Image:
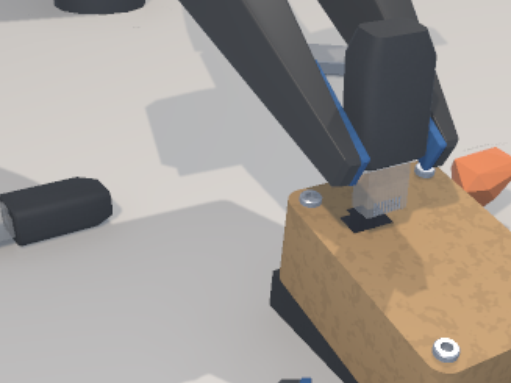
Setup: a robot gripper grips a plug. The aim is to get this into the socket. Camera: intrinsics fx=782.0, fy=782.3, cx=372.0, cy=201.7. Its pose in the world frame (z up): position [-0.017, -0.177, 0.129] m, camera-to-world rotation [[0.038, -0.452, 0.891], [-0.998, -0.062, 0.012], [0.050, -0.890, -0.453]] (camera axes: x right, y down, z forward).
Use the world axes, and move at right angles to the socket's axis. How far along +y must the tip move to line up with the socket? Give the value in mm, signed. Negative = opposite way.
2

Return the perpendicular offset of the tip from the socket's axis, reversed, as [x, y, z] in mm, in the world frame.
[2.9, 2.2, 0.7]

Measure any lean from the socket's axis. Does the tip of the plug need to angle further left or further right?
Further left

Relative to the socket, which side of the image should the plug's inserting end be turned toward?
Left

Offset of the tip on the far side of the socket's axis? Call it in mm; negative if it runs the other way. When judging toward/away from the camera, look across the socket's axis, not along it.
-3

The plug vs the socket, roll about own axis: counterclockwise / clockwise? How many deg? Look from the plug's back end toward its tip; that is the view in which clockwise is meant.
clockwise, 2°

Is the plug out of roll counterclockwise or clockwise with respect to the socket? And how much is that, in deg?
clockwise, 2°

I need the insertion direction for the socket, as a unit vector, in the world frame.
[0.15, 0.11, -0.98]

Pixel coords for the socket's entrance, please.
[366, 219]

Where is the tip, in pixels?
[379, 207]

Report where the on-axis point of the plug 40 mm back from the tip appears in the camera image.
[391, 52]

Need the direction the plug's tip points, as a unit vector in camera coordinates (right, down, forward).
[-0.06, 0.84, 0.53]

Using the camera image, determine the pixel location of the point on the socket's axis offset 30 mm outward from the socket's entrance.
[386, 117]

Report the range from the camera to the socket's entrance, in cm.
19.8 cm

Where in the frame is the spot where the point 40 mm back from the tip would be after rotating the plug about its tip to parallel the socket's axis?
[408, 59]

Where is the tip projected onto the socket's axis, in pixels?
[370, 198]

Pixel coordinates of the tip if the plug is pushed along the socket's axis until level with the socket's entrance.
[374, 228]
